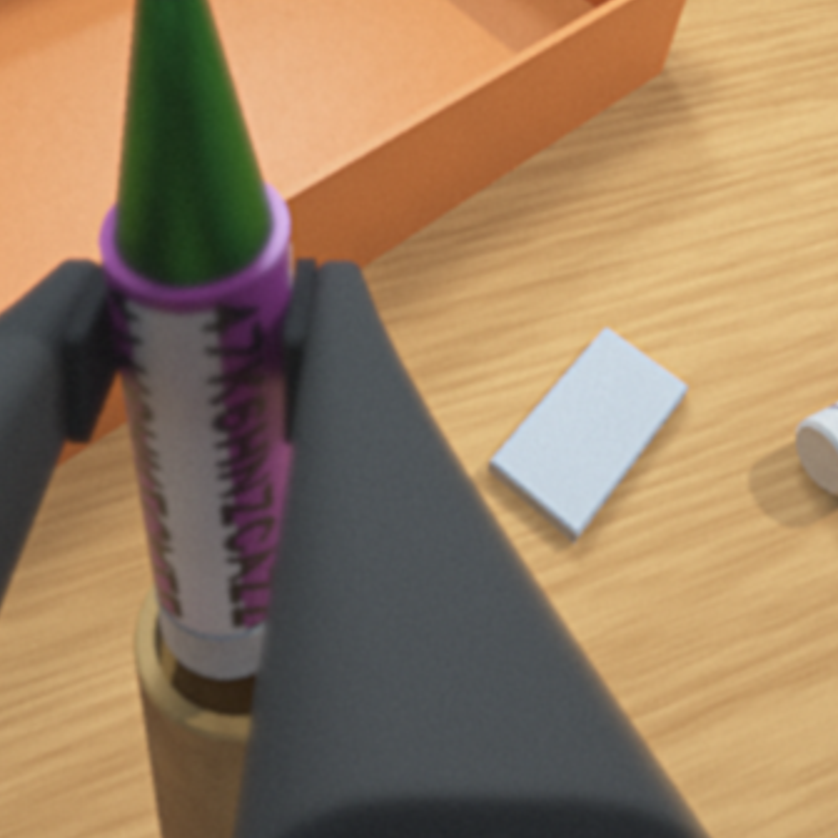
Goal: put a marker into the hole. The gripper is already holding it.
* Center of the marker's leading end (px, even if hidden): (233, 607)
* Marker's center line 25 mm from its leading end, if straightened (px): (218, 435)
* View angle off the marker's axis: 30°
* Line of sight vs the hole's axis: 36°

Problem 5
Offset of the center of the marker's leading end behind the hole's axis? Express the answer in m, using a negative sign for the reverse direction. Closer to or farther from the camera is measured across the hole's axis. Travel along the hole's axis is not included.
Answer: -0.0006
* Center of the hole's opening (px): (249, 621)
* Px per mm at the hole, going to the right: 9.4

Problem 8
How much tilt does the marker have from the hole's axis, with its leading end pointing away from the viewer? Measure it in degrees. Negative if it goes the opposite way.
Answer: +6

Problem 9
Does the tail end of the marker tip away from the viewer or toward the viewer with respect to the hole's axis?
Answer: Toward
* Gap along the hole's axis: 0.0034 m
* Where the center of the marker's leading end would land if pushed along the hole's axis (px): (235, 628)
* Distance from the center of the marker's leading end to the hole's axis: 0.0017 m
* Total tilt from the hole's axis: 6°
